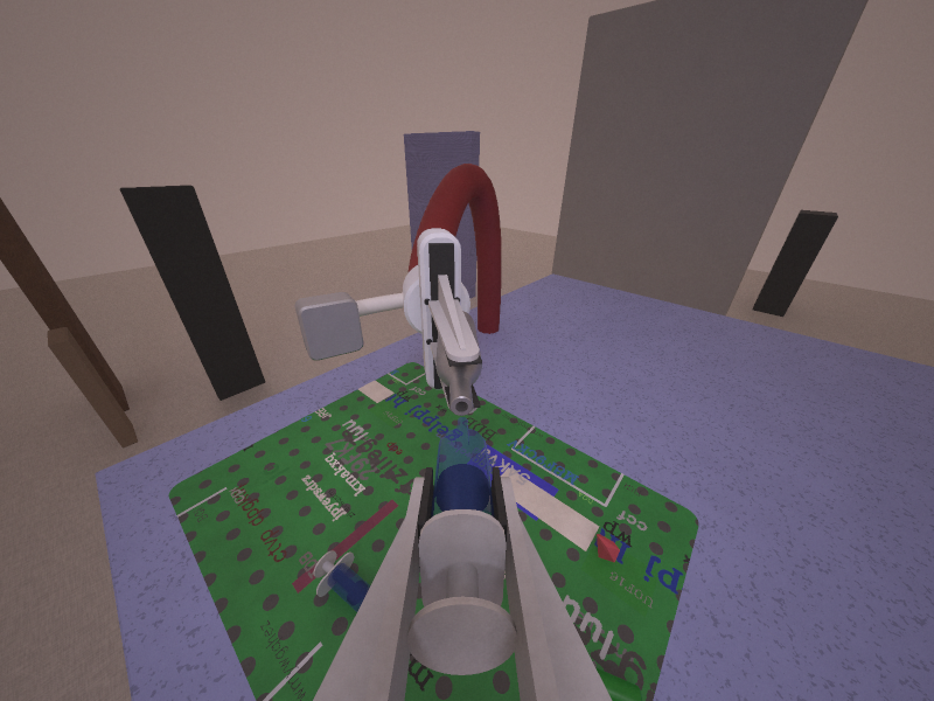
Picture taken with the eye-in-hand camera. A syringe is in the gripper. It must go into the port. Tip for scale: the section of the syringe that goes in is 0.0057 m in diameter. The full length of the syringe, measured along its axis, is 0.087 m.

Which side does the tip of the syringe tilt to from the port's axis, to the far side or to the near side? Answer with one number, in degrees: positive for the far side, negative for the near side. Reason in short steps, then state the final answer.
If it were straight, the syringe would be seen about 39° from end-on
It's seen about 32° from end-on
Its rear end leans 39 - 32 = 7° to the near side, so its tip points to the far side
Final answer: 7
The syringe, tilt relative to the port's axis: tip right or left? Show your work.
Tip at (462, 421)
50 mm back along its center line: (462, 505)
If it were straight, that would be at (468, 519)
The difference has a component of 5.4 px left
At about 3.09 px/mm, that's 5.4 / 3.09 = 1.7 mm
Its rear end leans asin(1.7 / 50) = 2° that way, so its tip points right
Final answer: Right
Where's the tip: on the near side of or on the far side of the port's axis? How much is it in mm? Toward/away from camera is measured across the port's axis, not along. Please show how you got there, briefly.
Tip at (462, 421), port at (461, 406)
Gap along the axis ≈ 11.0 mm
Pushed straight in, it lands at (461, 406)
Its miss has a component of 0.0 px to the far side
Scale that way ≈ 1.66 px/mm
Offset = 0.0 / 1.66 = 0.0 mm
Final answer: 0.0 mm
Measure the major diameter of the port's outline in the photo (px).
13 px
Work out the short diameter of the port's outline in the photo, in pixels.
10 px
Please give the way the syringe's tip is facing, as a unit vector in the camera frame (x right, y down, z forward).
[-0.01, -0.34, 0.94]
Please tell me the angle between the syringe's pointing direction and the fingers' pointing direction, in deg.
0°
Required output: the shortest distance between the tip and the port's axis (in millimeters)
0.0 mm
